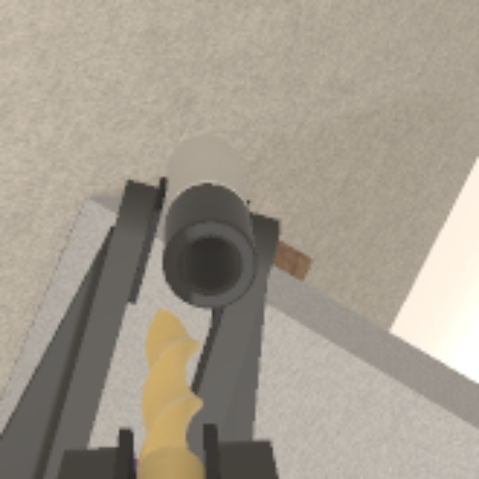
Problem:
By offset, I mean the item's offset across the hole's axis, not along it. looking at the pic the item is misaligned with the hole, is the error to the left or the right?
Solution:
to the left
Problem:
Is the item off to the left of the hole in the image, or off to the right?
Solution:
It's off to the left.
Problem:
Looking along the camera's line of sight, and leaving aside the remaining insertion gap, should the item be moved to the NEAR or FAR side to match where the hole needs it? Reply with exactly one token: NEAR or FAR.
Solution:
NEAR
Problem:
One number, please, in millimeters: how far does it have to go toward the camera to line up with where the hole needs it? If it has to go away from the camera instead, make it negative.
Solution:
+7.1 mm
